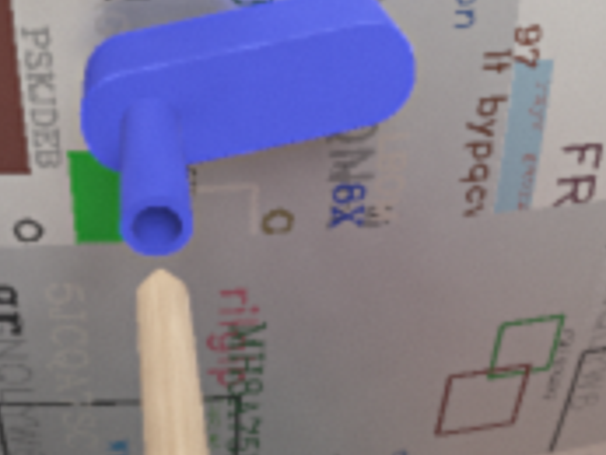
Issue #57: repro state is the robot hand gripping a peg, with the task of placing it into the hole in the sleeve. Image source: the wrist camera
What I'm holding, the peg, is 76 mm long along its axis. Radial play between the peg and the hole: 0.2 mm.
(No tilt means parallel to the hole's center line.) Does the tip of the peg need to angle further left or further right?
Further right
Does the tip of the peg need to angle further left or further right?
Further right
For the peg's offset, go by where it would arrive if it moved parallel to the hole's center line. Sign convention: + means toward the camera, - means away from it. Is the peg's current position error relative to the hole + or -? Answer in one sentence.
The error is -.
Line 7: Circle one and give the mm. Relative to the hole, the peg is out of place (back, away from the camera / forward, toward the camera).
Back, away from the camera, 4.3 mm
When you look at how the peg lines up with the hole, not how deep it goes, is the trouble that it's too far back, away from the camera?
Yes
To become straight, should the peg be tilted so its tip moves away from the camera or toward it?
It should be tilted so its tip moves away from the camera.
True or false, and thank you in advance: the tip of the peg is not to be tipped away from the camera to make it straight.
False
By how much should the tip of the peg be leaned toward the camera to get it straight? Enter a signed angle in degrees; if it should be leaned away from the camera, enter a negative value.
-5°
